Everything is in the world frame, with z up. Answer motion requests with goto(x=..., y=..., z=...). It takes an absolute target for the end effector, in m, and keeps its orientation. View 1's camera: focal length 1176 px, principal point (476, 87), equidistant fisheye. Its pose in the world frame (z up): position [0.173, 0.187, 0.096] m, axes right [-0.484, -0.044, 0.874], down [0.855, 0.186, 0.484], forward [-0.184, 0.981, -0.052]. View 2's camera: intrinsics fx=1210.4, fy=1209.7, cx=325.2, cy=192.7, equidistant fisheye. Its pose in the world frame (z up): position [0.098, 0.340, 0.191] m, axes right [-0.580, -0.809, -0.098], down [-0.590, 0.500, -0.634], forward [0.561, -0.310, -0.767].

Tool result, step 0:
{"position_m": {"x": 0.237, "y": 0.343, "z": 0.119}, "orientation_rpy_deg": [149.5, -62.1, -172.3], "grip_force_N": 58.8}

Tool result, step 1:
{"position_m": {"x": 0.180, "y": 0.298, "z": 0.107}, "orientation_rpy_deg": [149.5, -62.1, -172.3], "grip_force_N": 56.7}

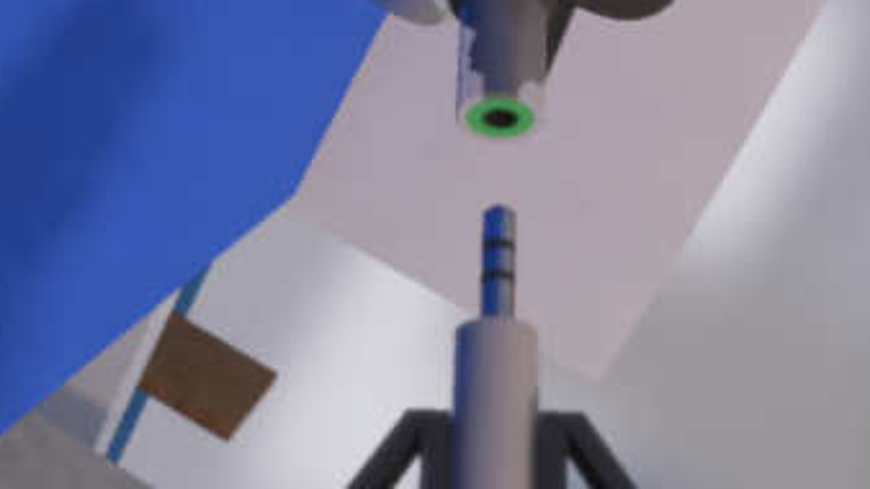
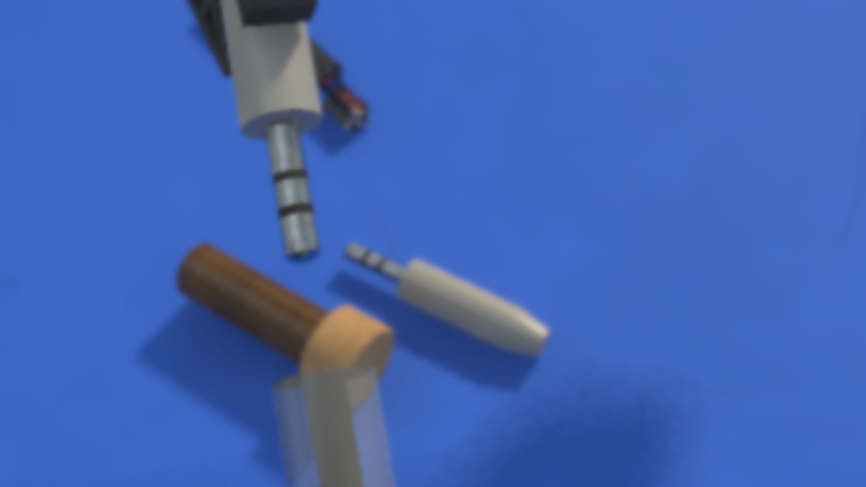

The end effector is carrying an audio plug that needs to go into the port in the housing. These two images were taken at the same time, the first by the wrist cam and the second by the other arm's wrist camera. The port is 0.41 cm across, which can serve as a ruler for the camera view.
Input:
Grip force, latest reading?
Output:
56.7 N
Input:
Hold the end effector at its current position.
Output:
goto(x=0.180, y=0.298, z=0.107)
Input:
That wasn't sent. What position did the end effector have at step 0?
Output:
{"x": 0.237, "y": 0.343, "z": 0.119}
